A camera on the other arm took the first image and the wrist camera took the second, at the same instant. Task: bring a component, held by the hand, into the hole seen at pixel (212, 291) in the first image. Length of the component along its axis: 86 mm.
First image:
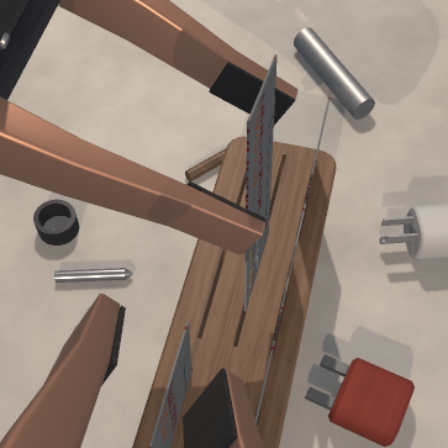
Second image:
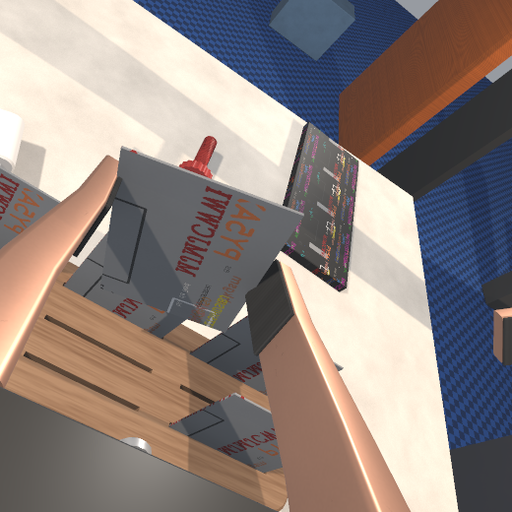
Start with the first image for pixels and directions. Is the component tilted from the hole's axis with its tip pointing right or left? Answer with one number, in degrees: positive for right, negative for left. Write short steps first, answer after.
Tip at (257, 270)
50 mm back along its center line: (260, 173)
If it were straight, that would be at (266, 201)
The difference has a component of 7.1 px left
At about 2.61 px/mm, that's 7.1 / 2.61 = 2.7 mm
Its tail end leans asin(2.7 / 50) = 3° that way, so its tip points right
Answer: 3
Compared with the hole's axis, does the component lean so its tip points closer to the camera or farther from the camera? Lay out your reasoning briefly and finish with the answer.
Tip at (257, 270)
50 mm back along its center line: (260, 173)
If it were straight, that would be at (266, 201)
The difference has a component of 32.2 px farther from the camera
At about 2.06 px/mm, that's 32.2 / 2.06 = 15.6 mm
Its tail end leans asin(15.6 / 50) = 18° that way, so its tip points closer to the camera
Answer: Closer
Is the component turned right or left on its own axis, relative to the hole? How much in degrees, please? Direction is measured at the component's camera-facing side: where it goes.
Right, 1°
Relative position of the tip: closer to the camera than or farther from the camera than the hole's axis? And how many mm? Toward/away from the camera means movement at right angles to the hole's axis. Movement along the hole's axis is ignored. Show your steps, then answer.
The first image: tip at (257, 270), hole at (212, 291)
The second image: tip at (163, 309), hole at (83, 382)
Let g be the gap along the axis, d the offset away from the first image's camera, and s the offset to the right in the first image
s ≈ 20.3 mm
In the first image it looks 9.7 mm out along the axis: 0.49 g + 0.87 d - 0.05 s = 9.7
In the second image it looks 39.6 mm out along the axis: 0.42 g - 0.56 d + 0.71 s = 39.6
Solving: g = 43.6 mm, d = -12.3 mm
Answer: Closer, 12.3 mm
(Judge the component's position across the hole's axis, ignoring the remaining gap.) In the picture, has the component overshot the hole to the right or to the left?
It has overshot to the right.
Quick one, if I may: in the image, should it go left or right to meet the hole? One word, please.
left
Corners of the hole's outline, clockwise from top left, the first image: (223, 247), (227, 248), (201, 338), (197, 337)
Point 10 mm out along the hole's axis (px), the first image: (213, 281)
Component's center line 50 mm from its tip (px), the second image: (187, 247)
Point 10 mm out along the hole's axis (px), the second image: (92, 375)
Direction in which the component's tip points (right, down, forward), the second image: [-0.26, 0.60, 0.76]
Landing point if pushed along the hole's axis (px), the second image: (119, 345)
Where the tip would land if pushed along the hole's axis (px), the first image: (251, 314)
